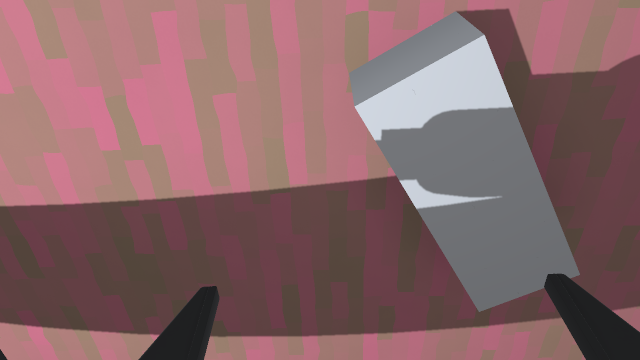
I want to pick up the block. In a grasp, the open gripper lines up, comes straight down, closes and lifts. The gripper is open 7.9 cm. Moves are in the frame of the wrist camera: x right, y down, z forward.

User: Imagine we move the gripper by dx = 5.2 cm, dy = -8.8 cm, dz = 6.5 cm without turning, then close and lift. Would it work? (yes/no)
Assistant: no

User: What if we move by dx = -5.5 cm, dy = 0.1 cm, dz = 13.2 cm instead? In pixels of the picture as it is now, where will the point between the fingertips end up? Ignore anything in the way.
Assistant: (246, 228)

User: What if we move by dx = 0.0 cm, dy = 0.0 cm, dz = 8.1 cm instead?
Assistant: (353, 239)

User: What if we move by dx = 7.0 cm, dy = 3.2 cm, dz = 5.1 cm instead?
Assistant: (554, 340)

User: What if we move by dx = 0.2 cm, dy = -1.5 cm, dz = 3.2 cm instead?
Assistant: (373, 213)

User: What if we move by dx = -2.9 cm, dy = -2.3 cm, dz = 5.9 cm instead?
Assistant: (281, 187)

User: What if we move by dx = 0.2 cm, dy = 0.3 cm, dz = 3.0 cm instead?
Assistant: (373, 272)
